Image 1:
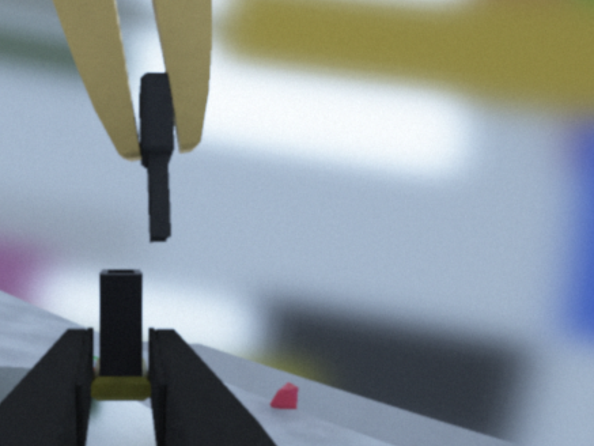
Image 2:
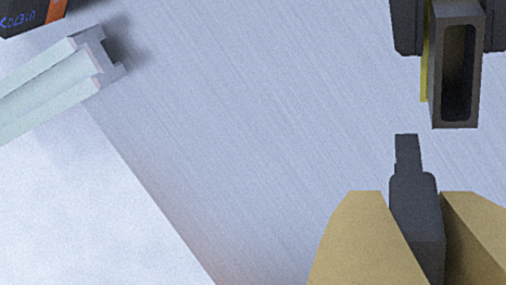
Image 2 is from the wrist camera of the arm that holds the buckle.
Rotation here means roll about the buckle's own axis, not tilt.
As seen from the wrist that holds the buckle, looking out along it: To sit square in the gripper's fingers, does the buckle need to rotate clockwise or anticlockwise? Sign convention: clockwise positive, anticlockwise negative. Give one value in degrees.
5
